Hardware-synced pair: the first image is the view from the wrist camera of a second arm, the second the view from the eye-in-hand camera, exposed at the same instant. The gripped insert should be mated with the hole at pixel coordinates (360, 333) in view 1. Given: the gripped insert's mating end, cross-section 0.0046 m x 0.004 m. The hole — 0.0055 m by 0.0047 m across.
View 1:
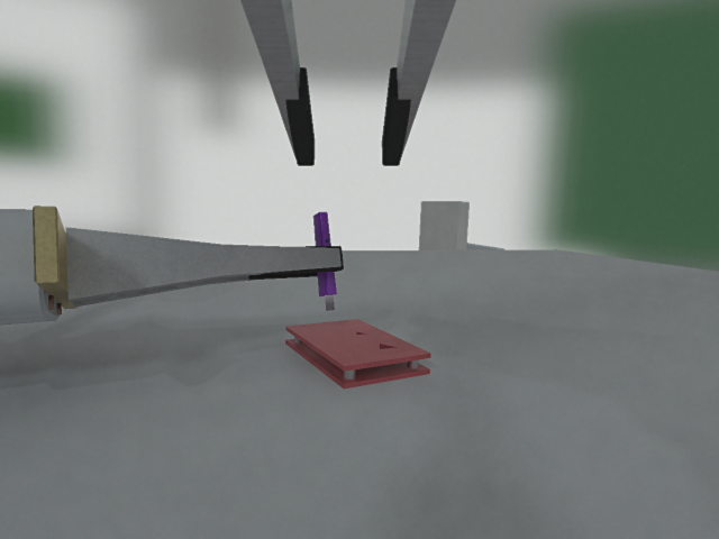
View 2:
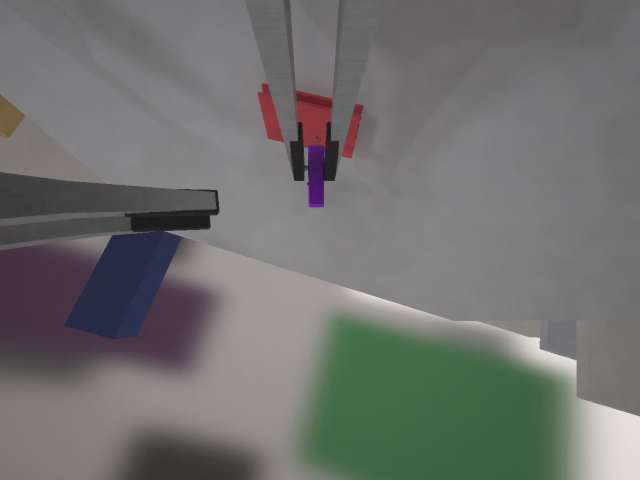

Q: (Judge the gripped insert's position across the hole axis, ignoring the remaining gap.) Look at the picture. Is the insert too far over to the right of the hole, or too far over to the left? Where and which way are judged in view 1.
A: left

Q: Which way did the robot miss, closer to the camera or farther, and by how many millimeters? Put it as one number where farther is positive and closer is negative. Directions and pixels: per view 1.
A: -5.4 mm

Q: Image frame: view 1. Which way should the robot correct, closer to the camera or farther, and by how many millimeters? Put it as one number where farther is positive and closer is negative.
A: +5.4 mm

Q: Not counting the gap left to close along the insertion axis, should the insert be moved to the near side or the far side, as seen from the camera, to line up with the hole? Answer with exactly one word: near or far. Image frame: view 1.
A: far

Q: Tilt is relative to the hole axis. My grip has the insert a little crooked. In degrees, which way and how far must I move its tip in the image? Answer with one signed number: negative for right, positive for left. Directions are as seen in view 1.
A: 7°

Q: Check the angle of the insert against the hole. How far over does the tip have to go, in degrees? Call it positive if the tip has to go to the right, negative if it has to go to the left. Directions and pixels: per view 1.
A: -7°

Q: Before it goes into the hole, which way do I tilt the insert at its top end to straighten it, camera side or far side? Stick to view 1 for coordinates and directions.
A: Camera side
